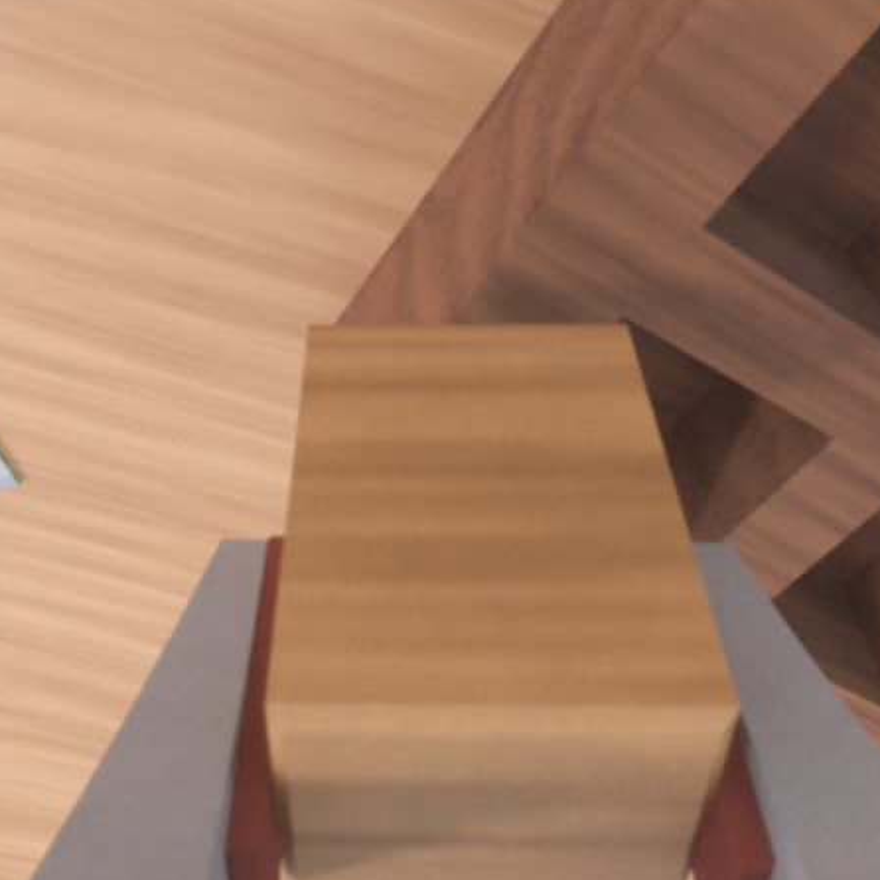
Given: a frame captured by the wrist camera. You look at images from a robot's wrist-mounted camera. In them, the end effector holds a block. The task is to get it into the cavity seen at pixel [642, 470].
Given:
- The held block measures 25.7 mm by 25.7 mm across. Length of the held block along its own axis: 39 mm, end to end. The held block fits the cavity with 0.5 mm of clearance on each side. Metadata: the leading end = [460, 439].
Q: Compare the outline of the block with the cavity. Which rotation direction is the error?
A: Counterclockwise
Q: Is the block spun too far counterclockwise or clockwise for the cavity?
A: Counterclockwise
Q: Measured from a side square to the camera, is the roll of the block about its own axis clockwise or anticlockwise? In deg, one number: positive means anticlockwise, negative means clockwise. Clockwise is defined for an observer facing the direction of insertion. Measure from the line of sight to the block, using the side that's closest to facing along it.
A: -5
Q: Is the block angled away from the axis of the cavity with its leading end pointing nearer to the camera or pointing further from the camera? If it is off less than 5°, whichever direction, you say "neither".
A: neither
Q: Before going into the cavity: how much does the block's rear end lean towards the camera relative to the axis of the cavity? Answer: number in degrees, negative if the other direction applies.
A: -1
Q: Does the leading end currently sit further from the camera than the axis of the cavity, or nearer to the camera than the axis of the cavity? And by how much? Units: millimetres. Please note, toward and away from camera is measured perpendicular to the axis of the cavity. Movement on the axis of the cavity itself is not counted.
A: nearer, 15.7 mm
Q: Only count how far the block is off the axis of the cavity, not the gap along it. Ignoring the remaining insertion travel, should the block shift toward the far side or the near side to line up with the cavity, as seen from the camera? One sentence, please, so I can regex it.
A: It should shift toward the far side.
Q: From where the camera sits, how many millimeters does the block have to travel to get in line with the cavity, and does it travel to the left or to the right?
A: 16.2 mm, to the right
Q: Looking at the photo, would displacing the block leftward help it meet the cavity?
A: No
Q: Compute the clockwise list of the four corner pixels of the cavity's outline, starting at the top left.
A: [623, 315], [835, 438], [658, 597], [460, 500]
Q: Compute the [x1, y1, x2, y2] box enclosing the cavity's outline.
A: [460, 315, 835, 597]
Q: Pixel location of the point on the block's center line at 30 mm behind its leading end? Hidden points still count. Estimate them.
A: [480, 723]
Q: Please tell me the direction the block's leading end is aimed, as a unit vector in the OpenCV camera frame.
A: [0.02, -0.61, 0.79]
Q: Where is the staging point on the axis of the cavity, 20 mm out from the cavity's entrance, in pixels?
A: [683, 616]
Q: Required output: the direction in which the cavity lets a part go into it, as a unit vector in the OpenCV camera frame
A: [0.02, -0.59, 0.81]
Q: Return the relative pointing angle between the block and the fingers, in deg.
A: 2°
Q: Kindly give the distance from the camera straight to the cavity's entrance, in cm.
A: 11.7 cm
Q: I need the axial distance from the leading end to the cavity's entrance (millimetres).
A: 10.1 mm
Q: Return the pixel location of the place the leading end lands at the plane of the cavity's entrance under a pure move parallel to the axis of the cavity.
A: [455, 374]
